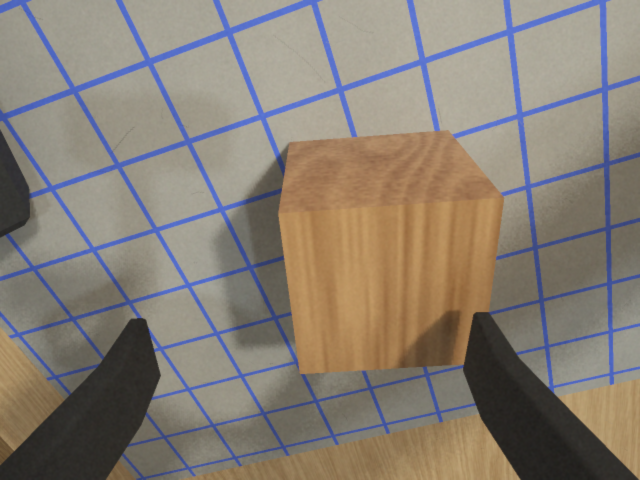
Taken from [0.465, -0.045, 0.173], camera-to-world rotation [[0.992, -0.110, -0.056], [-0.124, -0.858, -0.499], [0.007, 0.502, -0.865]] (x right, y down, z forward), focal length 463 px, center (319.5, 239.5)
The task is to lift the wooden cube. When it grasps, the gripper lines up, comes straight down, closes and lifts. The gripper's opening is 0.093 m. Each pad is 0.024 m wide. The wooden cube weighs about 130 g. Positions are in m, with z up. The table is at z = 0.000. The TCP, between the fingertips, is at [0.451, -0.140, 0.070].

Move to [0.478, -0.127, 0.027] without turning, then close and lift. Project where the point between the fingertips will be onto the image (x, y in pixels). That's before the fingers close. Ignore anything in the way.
[381, 227]

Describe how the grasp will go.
It's held firmly, and lifts cleanly.
